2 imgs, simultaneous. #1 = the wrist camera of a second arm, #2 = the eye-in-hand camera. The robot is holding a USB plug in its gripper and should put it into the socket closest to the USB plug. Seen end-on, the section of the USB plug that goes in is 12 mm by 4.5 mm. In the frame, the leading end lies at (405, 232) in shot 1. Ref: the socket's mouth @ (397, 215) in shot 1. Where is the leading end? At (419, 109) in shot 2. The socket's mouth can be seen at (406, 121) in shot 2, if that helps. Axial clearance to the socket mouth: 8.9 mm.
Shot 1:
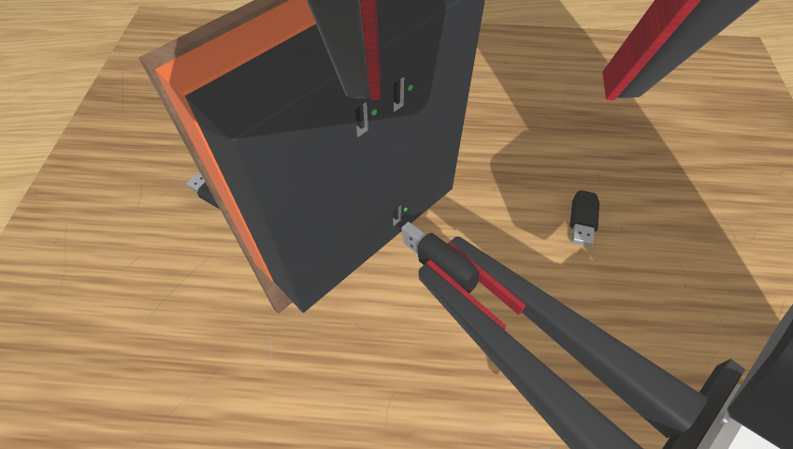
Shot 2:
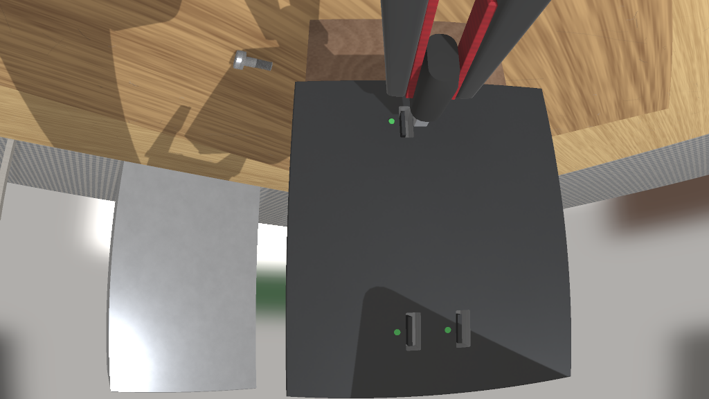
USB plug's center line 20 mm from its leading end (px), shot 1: (439, 257)
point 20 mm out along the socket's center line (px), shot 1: (429, 243)
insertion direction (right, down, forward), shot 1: [-0.70, -0.60, 0.38]
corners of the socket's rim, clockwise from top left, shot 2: (398, 106), (411, 106), (413, 137), (400, 137)
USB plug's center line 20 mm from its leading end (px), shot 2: (429, 86)
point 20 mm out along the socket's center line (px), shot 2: (413, 93)
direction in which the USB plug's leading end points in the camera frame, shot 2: [0.00, 0.12, 0.99]
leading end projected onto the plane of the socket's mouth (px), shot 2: (415, 121)
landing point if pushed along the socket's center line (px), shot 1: (391, 220)
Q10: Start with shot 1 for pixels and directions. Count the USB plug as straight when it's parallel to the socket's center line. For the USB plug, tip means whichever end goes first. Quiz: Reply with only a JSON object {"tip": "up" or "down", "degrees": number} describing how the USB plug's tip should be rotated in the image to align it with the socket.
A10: {"tip": "up", "degrees": 4}
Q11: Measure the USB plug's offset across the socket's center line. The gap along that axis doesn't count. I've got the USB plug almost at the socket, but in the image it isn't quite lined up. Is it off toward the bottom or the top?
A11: bottom
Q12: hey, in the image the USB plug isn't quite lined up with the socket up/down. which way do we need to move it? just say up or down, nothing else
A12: up
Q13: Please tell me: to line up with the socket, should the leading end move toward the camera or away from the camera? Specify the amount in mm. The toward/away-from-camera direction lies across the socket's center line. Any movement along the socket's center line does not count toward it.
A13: 1 mm away
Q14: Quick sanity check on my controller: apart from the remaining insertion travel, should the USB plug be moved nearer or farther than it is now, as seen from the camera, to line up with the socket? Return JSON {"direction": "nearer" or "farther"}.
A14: {"direction": "farther"}
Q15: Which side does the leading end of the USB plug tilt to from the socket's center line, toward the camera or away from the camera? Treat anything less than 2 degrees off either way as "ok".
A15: away
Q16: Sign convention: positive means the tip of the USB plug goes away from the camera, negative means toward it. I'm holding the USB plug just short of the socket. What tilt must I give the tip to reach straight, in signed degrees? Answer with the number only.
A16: -7
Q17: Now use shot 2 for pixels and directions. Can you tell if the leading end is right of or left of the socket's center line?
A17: right
